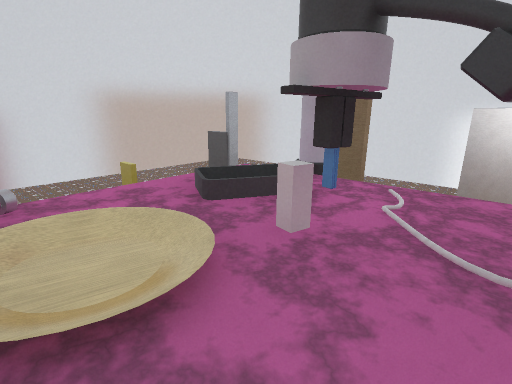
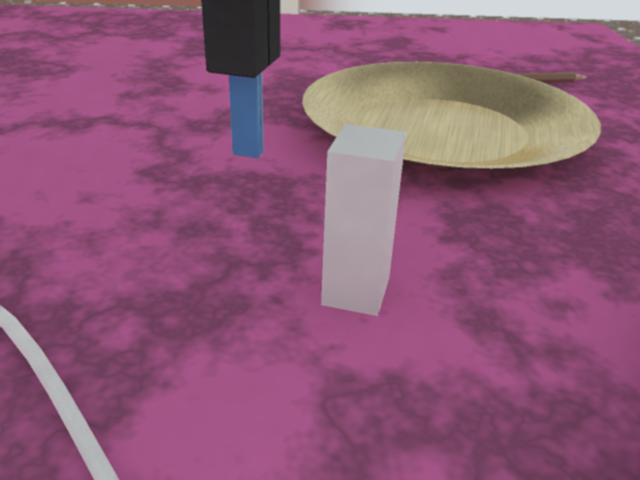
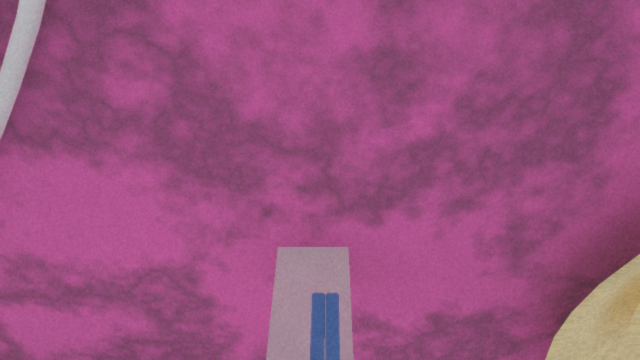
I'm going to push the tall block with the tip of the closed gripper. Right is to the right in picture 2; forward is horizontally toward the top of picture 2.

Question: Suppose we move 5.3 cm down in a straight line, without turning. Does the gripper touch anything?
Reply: No.
